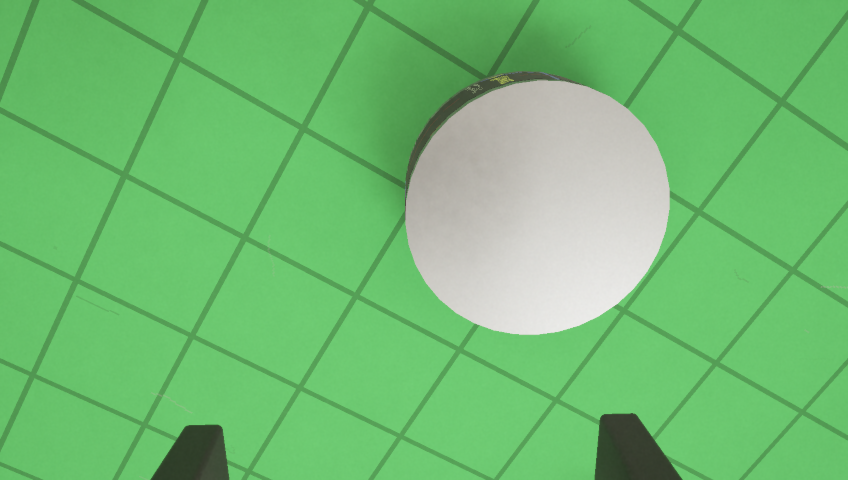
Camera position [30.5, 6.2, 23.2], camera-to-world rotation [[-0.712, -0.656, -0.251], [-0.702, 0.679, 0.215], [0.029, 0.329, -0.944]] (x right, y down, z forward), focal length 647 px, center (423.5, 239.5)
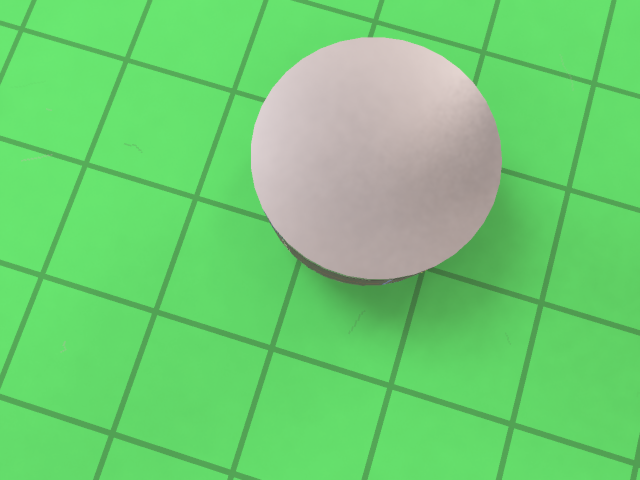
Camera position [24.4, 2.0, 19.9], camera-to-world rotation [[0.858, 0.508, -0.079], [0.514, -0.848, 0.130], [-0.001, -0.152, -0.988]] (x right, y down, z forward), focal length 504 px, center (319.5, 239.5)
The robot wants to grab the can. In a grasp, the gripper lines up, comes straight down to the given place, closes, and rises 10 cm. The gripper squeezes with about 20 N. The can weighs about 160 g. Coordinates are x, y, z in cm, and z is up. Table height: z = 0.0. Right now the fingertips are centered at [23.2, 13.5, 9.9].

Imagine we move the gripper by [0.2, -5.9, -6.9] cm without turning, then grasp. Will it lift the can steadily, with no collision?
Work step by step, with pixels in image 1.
Open fingertips: [392, 207] and [670, 202]
Their height above the table: 3.0 cm
Way in: clear.
The fingers overlap it by 0.5 cm from their tips.
Width at the pads: 8.4 cm
Once gripped, the pads press on it head-on.
Weight: about 160 g
Center of mass: [527, 201], 0.2 cm horizontally from the middle of where it's gripped
The pads can hold that.
Answer: Yes.

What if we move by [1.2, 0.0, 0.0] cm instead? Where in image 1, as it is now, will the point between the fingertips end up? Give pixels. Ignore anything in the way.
[376, 427]

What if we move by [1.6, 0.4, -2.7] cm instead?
[360, 369]
